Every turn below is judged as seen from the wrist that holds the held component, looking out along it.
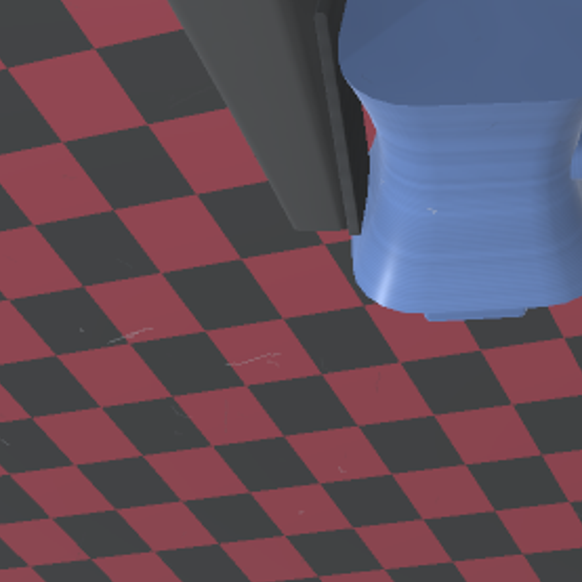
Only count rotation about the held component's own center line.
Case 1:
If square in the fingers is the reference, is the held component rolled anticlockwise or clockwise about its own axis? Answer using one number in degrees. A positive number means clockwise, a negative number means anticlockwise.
-8

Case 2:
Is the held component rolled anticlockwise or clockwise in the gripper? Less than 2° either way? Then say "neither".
anticlockwise
